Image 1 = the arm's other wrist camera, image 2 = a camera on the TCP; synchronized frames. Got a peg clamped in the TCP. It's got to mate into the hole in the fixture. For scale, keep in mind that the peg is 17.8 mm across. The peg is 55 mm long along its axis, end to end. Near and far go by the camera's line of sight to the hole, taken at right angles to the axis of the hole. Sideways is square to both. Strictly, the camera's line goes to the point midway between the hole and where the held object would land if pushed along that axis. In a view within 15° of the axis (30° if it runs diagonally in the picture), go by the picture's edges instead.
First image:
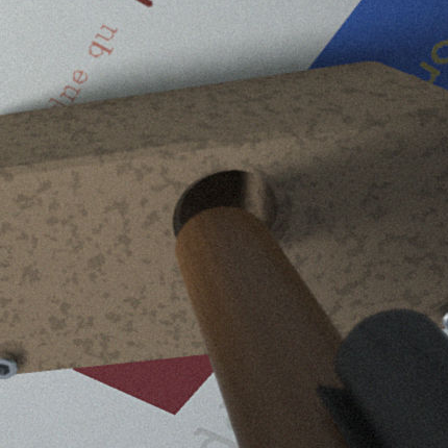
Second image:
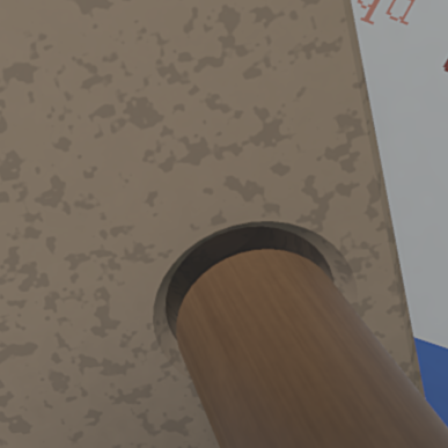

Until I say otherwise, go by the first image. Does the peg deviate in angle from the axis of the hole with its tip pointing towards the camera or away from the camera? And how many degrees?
3° away
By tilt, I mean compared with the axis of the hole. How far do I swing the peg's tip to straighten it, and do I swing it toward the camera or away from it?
3°, toward the camera
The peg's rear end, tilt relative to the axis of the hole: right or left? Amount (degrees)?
1° left
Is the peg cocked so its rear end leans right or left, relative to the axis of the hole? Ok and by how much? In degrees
1° left
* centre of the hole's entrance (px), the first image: (231, 218)
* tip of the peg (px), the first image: (222, 248)
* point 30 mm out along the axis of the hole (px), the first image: (312, 348)
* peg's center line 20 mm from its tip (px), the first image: (265, 334)
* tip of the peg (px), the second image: (258, 324)
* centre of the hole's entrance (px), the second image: (255, 310)
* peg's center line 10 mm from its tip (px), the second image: (297, 390)
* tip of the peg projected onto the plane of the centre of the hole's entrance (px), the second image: (238, 283)
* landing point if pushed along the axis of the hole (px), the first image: (210, 225)
